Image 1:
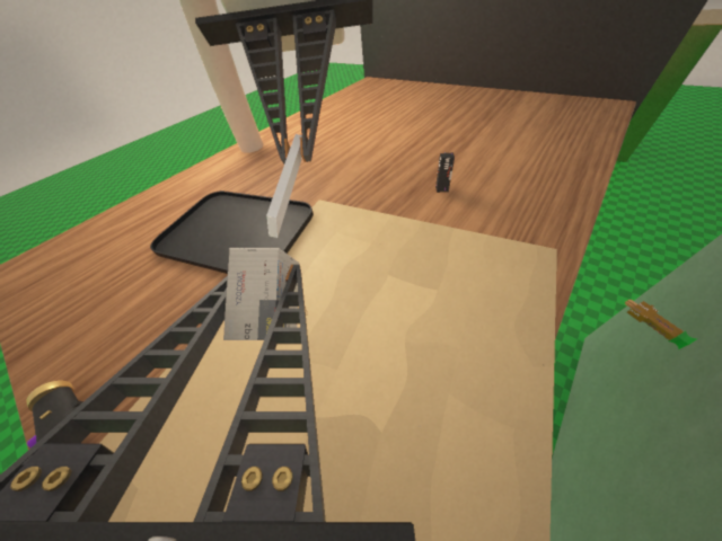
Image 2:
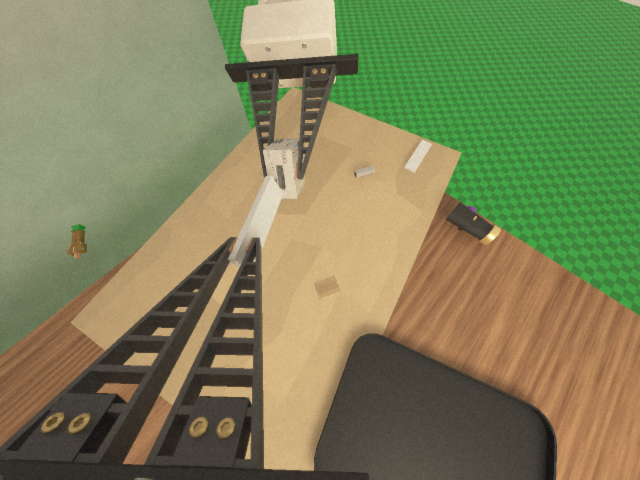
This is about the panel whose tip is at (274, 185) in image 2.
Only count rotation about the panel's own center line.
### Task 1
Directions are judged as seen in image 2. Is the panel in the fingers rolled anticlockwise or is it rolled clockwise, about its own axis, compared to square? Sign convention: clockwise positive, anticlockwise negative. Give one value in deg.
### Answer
-19
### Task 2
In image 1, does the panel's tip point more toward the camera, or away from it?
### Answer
Toward
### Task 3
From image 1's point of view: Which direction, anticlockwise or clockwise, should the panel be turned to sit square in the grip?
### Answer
Anticlockwise
